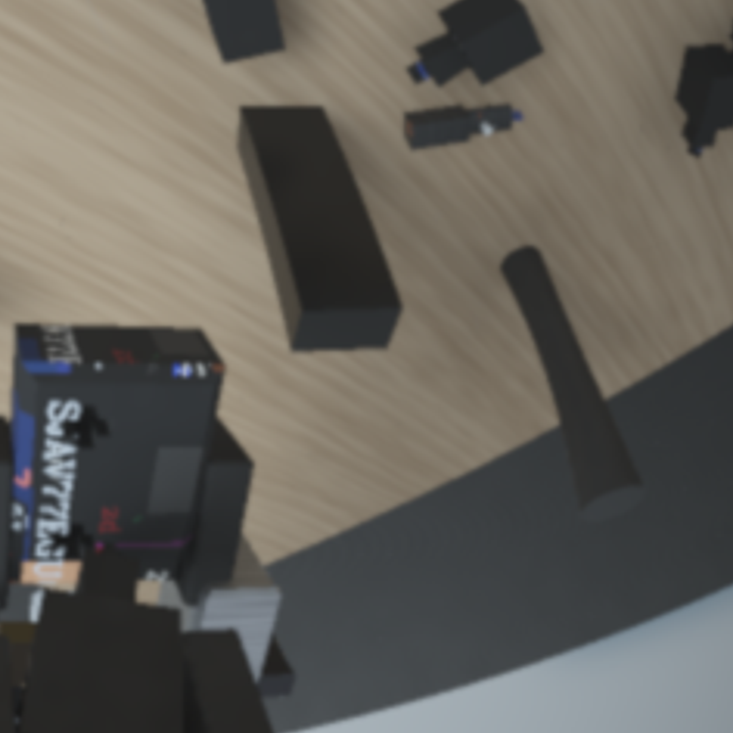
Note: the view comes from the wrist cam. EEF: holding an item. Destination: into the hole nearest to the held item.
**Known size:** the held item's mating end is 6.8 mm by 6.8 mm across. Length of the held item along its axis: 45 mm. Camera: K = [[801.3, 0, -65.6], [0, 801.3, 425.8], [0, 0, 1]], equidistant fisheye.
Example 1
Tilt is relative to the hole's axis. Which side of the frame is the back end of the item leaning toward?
Left
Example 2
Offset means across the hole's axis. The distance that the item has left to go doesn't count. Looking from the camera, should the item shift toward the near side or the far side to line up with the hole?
Near side
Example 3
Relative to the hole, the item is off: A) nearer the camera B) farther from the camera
B
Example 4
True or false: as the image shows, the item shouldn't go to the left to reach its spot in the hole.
False
